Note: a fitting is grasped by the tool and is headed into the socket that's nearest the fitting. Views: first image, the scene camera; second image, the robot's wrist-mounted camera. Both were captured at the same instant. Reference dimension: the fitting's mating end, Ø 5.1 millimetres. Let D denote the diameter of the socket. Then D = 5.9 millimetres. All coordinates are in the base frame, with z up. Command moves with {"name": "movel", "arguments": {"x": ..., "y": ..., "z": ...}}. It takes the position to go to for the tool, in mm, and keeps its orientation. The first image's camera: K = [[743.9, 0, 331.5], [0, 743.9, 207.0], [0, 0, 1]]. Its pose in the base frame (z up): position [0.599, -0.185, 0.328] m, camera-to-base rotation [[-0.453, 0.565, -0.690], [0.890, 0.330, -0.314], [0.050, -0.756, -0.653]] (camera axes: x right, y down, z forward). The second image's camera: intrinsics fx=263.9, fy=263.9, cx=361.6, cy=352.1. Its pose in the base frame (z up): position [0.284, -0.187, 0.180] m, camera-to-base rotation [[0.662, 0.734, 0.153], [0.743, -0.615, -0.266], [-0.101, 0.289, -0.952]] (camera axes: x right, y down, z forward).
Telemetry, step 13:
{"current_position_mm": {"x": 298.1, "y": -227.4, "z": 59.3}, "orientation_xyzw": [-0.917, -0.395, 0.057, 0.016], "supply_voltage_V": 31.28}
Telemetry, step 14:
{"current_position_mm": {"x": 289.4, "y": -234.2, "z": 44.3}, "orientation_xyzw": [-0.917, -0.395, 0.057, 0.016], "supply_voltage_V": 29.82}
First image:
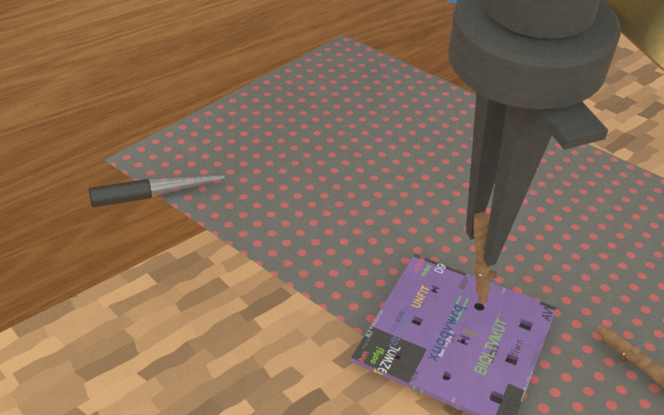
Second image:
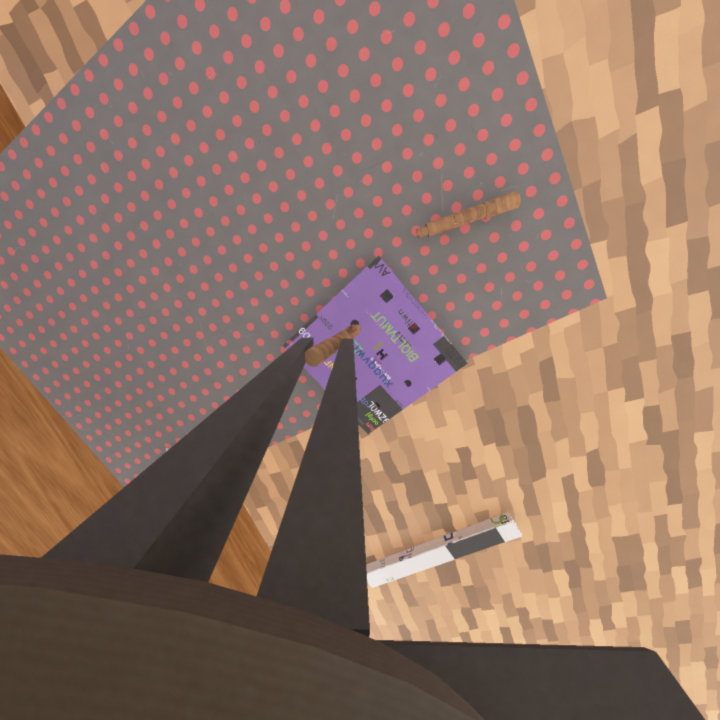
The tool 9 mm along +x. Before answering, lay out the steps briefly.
Now at {"x": 289.4, "y": -234.2, "z": 44.3}
Move by {"x": 9.0, "y": 0.0, "z": 0.0}
x: 289.4 + 9.0 = 298.4
y: -234.2 + 0.0 = -234.2
z: 44.3 + 0.0 = 44.3
So: {"name": "movel", "arguments": {"x": 298.4, "y": -234.2, "z": 44.3}}
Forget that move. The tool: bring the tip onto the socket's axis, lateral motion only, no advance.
{"name": "movel", "arguments": {"x": 286.8, "y": -235.8, "z": 44.3}}
